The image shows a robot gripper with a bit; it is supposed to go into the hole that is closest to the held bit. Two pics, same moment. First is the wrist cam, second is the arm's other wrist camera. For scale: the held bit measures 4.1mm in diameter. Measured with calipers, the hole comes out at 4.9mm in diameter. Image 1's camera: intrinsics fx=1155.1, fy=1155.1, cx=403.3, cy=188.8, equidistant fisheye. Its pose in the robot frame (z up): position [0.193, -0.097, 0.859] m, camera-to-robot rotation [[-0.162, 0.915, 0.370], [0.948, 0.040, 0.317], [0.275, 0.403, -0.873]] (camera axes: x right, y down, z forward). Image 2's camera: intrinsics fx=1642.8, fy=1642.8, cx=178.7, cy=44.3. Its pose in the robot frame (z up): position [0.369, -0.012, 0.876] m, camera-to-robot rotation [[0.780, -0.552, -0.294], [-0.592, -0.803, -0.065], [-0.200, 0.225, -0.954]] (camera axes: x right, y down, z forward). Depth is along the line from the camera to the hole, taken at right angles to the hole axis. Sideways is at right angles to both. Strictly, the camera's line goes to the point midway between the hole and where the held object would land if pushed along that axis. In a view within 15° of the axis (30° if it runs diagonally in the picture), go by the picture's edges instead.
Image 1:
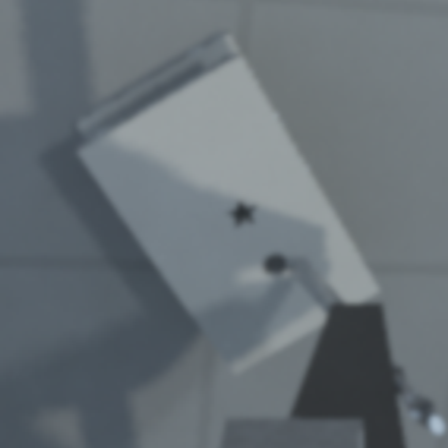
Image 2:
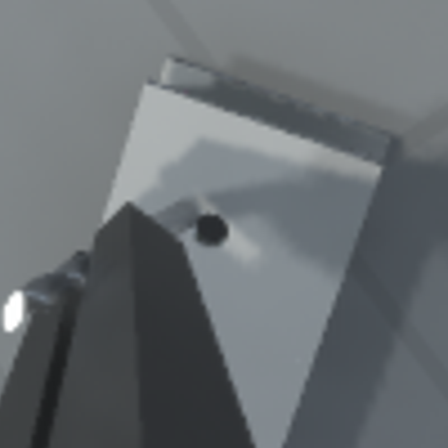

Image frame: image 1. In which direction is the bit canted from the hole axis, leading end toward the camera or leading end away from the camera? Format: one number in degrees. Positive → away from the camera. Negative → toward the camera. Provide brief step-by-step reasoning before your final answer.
Leading end at [298, 265]
50 mm back along its center line: [418, 403]
If it were straight, that would be at [362, 412]
The difference has a component of 16.6 px away from the camera
At about 5.0 px/mm, that's 16.6 / 5.0 = 3.3 mm
Its tail end leans asin(3.3 / 50) = 4° that way, so its leading end points toward the camera
Answer: -4
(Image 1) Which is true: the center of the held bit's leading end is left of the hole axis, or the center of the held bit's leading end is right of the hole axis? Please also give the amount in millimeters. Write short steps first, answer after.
Leading end at [298, 265], hole at [275, 265]
Gap along the axis ≈ 1.5 mm
Pushed straight in, it lands at [297, 261]
Its miss has a component of 21.2 px right
Scale that way ≈ 5.19 px/mm
Offset = 21.2 / 5.19 = 4.1 mm
Answer: right, 4.1 mm
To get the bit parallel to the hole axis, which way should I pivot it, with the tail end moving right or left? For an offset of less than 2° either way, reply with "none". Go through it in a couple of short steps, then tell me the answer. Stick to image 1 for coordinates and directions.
Leading end at [298, 265]
50 mm back along its center line: [418, 403]
If it were straight, that would be at [362, 412]
The difference has a component of 55.5 px right
At about 6.39 px/mm, that's 55.5 / 6.39 = 8.7 mm
Its tail end leans asin(8.7 / 50) = 10° that way, so its leading end points left
Answer: left
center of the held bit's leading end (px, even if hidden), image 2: [185, 214]
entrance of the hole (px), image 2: [210, 231]
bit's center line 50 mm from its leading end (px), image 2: [38, 297]
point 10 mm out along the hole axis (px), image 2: [196, 256]
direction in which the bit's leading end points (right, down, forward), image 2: [0.32, -0.08, 0.94]
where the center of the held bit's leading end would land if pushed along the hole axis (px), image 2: [187, 210]
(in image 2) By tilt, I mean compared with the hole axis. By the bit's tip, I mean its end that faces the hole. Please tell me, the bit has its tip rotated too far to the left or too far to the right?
Too far to the right.
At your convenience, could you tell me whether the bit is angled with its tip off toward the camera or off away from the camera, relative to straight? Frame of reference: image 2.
Away
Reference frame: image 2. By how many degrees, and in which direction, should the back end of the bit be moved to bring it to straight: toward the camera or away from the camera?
4°, away from the camera
